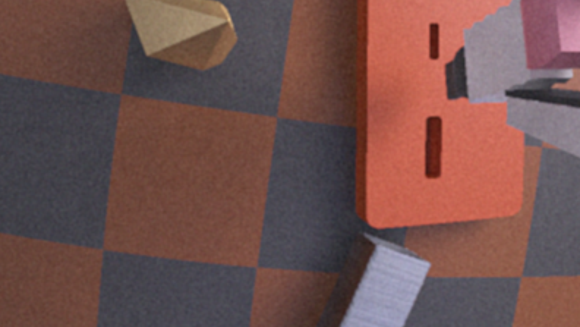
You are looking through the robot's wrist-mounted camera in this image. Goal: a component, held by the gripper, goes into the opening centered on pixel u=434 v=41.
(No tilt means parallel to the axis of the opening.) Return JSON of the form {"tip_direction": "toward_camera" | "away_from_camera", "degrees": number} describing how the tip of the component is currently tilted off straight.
{"tip_direction": "away_from_camera", "degrees": 2}
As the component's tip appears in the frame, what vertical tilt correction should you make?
Tip tilted up
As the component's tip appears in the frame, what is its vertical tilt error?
Tip tilted down
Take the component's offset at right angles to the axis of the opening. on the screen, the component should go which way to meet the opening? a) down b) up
b
